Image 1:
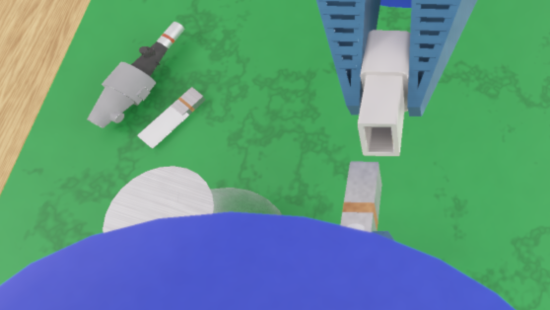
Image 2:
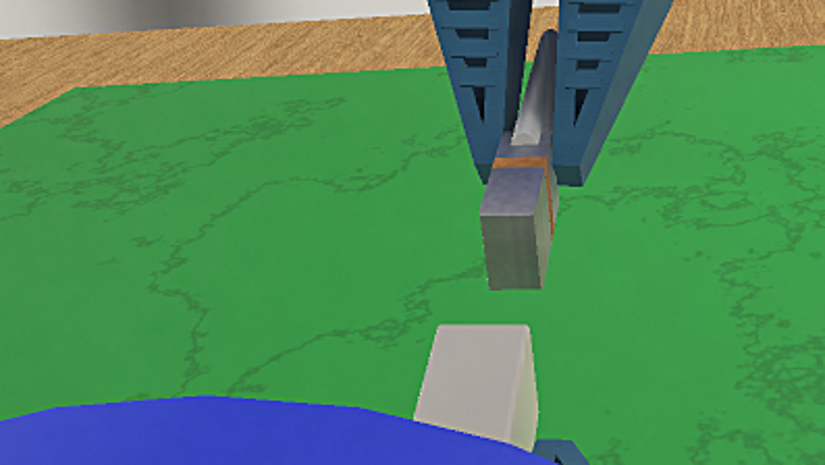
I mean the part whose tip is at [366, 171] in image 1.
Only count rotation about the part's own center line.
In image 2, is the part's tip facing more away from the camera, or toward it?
toward

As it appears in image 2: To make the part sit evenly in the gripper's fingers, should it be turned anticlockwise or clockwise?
clockwise

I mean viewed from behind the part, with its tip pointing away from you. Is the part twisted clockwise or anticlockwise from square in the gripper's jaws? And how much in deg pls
clockwise, 3 degrees

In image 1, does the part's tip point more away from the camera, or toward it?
away
